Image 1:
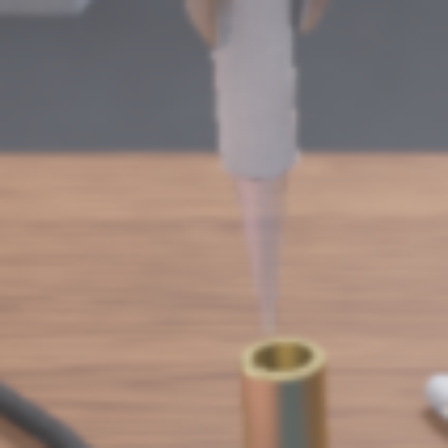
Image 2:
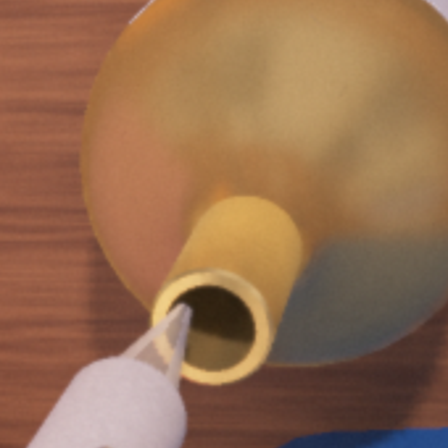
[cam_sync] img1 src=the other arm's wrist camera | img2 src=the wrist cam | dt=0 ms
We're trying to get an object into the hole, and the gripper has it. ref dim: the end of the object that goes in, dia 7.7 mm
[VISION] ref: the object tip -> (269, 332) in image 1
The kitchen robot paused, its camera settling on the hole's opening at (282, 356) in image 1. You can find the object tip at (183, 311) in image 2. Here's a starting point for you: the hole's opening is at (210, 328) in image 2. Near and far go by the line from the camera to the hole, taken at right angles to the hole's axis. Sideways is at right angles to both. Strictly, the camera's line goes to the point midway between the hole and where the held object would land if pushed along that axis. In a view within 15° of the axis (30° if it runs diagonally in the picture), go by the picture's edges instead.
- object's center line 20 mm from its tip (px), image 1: (261, 201)
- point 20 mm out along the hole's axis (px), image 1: (277, 226)
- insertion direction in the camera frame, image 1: [0.00, 0.93, 0.37]
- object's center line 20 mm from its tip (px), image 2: (138, 390)
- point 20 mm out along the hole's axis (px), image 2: (172, 409)
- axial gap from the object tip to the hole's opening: 2.5 mm
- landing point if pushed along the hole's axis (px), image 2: (187, 303)
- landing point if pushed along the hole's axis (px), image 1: (270, 348)
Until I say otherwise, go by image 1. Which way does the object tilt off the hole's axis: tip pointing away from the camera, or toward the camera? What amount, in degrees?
0 deg
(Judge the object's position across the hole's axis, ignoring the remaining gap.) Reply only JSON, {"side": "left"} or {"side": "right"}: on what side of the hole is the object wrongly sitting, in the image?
{"side": "left"}
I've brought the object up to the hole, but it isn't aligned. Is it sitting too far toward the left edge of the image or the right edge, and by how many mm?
The left edge, 1.7 mm
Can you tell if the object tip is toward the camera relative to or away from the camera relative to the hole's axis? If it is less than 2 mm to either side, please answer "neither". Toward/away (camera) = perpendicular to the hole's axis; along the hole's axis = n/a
away
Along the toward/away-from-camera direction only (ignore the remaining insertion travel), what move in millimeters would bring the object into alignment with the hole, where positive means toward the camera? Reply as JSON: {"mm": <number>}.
{"mm": 2.8}
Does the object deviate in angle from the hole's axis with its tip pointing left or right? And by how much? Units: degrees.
1 deg right
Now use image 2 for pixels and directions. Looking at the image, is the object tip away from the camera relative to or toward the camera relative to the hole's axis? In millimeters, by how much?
1.3 mm toward
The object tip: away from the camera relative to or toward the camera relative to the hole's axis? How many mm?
1.3 mm toward
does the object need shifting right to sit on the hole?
yes
